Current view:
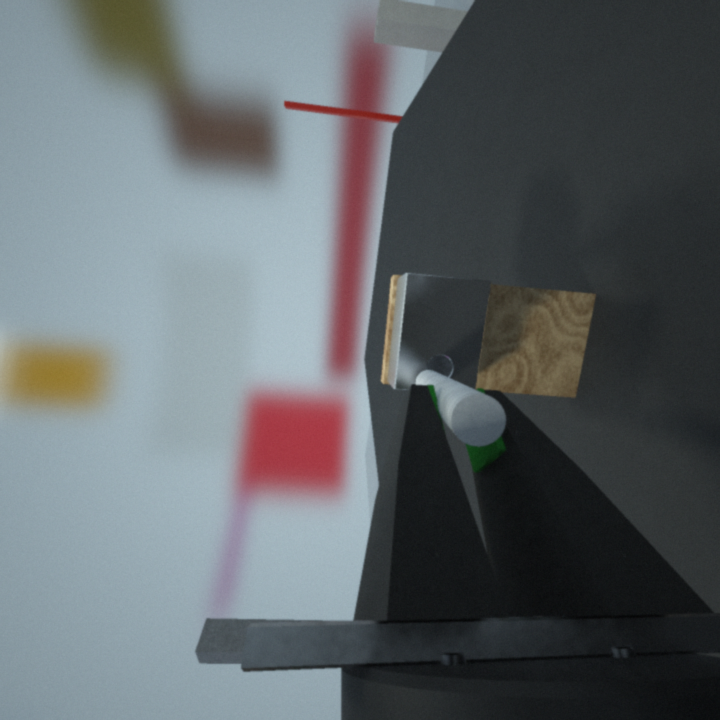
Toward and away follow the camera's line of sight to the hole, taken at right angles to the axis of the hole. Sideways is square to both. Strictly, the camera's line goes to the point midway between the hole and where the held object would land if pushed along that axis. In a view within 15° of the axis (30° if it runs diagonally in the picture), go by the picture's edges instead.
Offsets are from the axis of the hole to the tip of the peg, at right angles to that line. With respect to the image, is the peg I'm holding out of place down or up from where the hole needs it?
down

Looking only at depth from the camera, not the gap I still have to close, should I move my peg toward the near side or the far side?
Toward the far side.

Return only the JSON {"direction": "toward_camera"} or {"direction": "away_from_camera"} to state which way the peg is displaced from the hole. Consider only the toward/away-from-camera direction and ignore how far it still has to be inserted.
{"direction": "toward_camera"}

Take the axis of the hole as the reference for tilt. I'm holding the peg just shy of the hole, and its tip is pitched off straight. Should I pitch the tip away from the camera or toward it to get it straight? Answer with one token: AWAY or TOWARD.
TOWARD
